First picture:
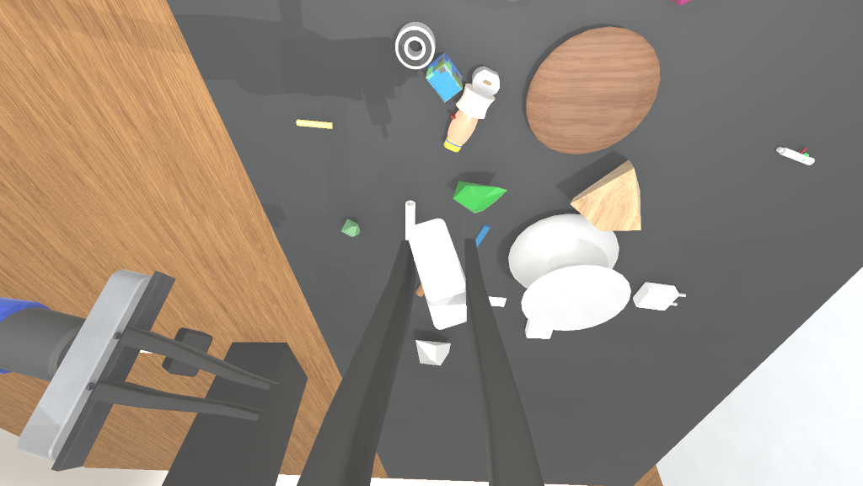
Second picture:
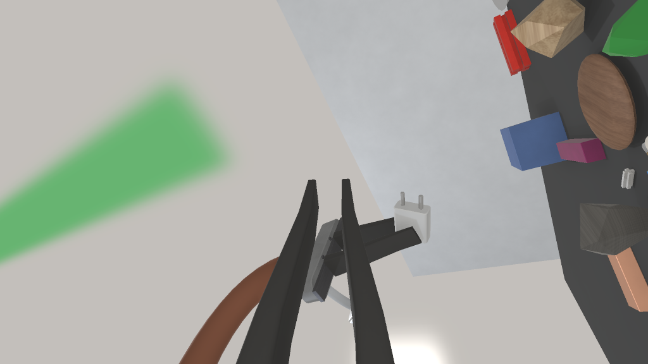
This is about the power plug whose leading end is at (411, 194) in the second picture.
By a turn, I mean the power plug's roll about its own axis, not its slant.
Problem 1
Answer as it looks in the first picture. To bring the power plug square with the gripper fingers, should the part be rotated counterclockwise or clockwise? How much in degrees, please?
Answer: 17° clockwise

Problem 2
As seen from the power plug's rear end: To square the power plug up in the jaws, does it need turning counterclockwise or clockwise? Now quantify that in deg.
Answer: 17° clockwise

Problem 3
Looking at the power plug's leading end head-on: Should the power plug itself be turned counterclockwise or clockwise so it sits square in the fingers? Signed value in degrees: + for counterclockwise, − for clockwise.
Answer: +17

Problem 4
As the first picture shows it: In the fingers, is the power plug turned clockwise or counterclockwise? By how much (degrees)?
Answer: 17° counterclockwise
